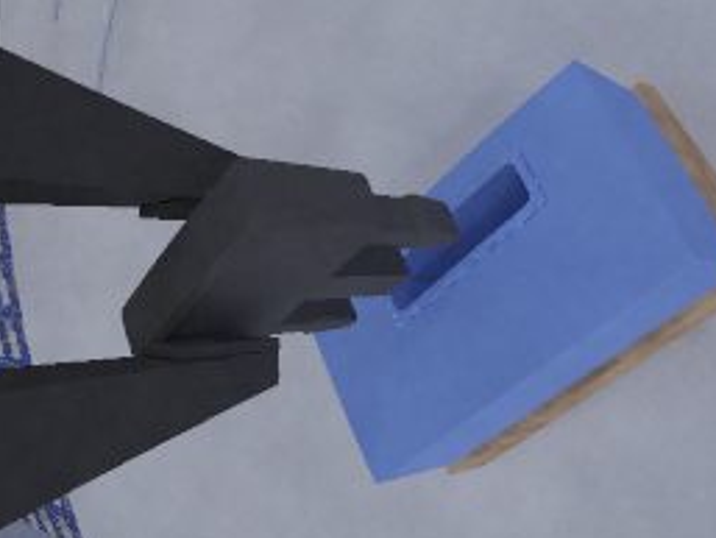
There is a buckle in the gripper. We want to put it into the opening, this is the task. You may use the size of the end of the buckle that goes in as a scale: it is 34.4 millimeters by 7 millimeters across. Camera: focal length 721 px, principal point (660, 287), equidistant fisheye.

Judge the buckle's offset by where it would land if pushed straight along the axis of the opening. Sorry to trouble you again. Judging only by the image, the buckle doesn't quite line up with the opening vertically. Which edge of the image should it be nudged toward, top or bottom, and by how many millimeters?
Top, 6 mm
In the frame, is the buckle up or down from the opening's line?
It's down from the line in the frame.
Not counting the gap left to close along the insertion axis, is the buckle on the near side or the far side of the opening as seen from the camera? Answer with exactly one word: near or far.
far
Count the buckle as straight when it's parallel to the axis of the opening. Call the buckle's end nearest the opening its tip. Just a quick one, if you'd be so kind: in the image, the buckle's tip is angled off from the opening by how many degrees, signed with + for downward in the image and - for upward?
-3°
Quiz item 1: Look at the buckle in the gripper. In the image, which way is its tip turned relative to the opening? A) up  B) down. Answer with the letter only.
A
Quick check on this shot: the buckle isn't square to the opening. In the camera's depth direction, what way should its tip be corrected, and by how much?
Toward the camera, 4°
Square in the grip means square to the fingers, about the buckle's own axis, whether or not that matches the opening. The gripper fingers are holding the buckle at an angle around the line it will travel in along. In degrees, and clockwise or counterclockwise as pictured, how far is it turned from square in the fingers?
29 degrees, counterclockwise
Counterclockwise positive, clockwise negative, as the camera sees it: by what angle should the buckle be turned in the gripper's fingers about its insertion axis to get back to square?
-29°
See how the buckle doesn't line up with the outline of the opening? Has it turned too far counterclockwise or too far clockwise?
clockwise
